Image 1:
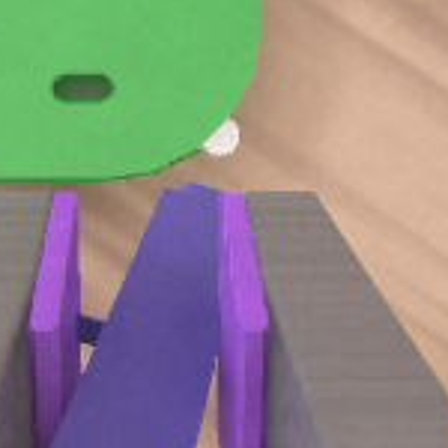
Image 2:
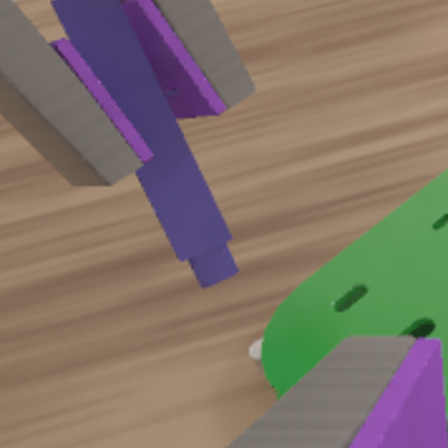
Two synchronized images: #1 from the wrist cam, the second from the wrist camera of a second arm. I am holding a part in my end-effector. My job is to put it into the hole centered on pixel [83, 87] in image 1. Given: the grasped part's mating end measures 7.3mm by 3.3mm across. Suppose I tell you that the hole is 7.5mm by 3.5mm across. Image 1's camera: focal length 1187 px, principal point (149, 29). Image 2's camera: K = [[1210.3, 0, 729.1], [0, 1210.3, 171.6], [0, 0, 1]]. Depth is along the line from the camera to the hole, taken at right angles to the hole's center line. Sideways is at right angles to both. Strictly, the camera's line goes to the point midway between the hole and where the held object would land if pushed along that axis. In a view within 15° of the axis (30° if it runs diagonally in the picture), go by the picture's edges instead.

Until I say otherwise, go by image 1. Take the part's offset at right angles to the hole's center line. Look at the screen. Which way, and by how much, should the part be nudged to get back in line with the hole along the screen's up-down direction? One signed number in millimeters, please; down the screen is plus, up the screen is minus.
-14.8 mm

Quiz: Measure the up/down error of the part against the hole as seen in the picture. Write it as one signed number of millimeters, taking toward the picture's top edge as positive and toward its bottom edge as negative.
-14.8 mm

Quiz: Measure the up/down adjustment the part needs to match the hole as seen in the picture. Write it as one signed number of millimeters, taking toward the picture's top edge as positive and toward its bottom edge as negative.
+14.8 mm

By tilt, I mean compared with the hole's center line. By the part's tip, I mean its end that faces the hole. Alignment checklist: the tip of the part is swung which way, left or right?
right

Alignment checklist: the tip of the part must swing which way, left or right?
left

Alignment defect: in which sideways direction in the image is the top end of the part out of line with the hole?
Left

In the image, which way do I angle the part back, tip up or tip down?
Tip down

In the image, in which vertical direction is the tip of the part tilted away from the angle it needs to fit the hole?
Up

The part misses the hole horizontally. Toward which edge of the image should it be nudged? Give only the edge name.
left

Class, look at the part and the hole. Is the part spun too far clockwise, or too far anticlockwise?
clockwise

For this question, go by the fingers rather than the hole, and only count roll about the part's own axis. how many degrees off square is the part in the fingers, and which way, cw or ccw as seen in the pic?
13° cw

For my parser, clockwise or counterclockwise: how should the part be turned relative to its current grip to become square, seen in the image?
counterclockwise

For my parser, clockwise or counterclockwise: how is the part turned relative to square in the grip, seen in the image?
clockwise
